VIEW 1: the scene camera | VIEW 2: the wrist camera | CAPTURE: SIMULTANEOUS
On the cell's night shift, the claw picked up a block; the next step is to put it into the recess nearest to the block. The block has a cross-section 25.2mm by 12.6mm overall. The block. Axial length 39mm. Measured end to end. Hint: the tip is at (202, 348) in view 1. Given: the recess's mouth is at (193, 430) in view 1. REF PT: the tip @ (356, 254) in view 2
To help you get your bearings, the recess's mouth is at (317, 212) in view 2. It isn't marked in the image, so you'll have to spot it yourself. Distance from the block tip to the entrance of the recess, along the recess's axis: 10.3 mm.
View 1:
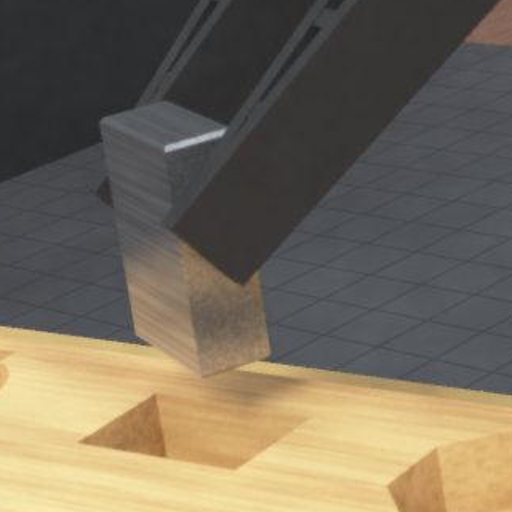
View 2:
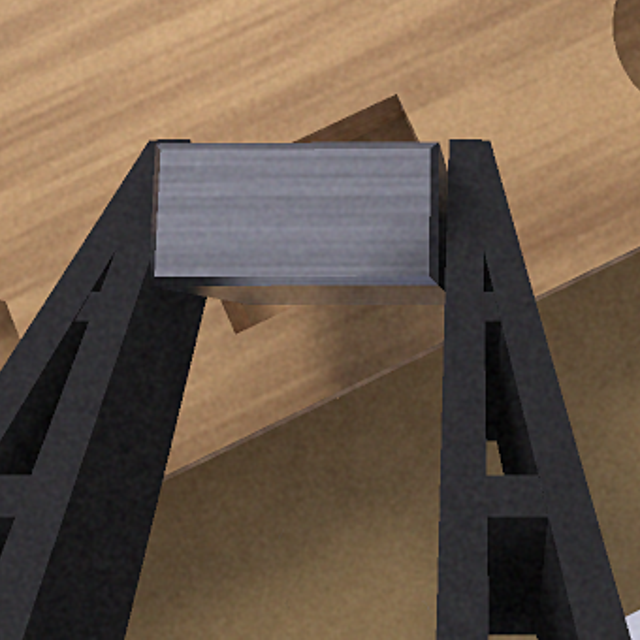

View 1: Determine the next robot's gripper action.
Twist the block 26° counterclockwise, as seen from its tail end. Shift the block 0.38 cm left and 0.87 cm to the near side. Then slide it straight in.
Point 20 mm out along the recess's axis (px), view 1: (172, 316)
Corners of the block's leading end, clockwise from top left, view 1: (142, 338), (200, 319), (265, 358), (204, 378)
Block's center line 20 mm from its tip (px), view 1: (183, 234)
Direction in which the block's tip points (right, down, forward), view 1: [0.14, 0.94, 0.32]
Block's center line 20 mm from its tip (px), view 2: (329, 236)
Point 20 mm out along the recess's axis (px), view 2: (289, 187)
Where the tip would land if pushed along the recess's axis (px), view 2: (365, 262)
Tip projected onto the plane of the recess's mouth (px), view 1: (212, 405)
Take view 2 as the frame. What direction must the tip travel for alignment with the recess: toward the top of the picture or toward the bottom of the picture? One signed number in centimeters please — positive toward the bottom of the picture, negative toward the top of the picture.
-0.68
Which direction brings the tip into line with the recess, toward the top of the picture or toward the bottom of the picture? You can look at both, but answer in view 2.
Up
